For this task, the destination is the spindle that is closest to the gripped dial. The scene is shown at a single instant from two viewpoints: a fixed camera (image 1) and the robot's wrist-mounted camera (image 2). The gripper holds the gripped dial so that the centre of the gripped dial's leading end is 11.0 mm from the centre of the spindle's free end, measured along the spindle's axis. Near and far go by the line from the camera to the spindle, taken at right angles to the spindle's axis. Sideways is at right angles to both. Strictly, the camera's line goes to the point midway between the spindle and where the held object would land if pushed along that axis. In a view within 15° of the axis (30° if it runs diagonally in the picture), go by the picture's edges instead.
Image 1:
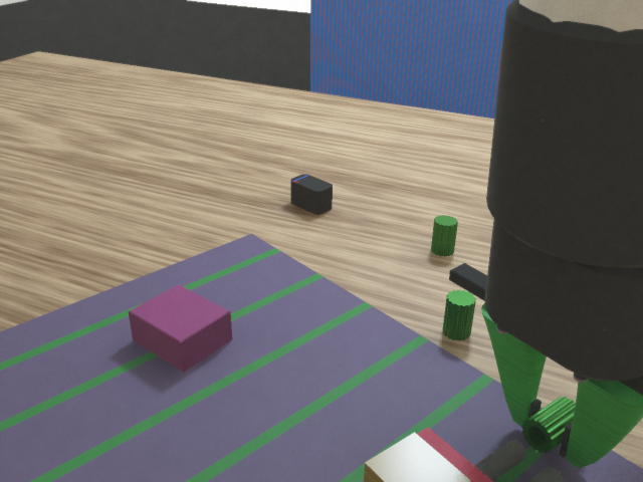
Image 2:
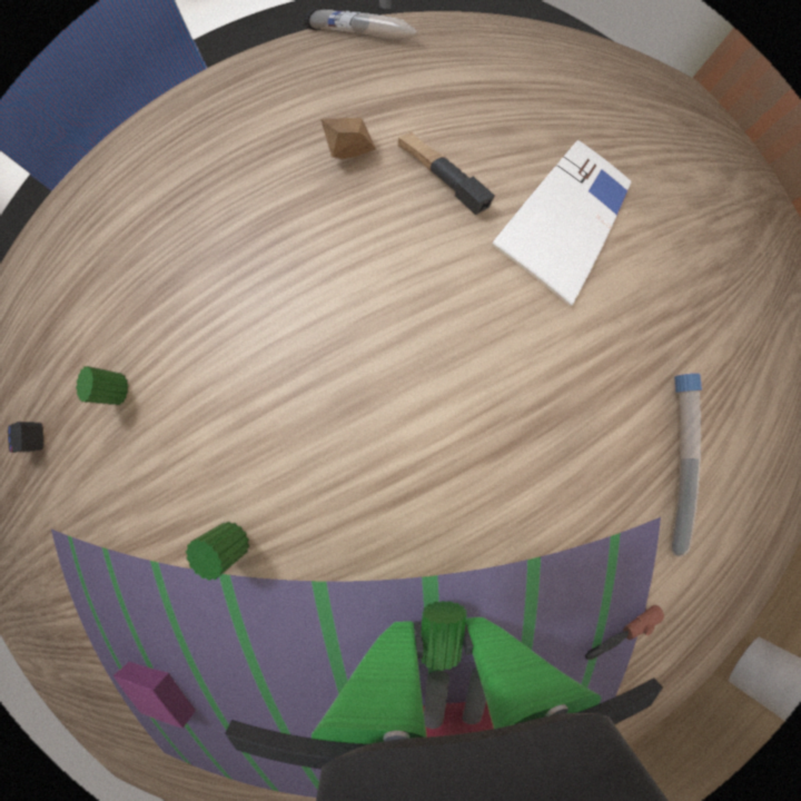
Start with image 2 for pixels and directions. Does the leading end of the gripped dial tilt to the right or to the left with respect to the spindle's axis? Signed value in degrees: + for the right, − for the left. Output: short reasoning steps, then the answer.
Leading end at (440, 657)
20 mm back along its center line: (444, 617)
If it were straight, that would be at (444, 617)
The difference has a component of 0.0 px to the left
At about 2.93 px/mm, that's 0.0 / 2.93 = 0.0 mm
Its rear end leans asin(0.0 / 20) = 0° that way
So: 0
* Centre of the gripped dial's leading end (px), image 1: (536, 436)
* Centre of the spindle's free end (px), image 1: (519, 448)
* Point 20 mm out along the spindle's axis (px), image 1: (550, 426)
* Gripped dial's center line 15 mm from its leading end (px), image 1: (558, 420)
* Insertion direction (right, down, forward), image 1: [-0.80, 0.29, -0.53]
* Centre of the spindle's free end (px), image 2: (438, 675)
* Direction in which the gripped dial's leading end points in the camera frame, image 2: [-0.01, 1.00, -0.07]
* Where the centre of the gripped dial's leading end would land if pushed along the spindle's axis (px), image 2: (438, 675)
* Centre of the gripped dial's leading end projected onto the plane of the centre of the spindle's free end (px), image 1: (519, 448)
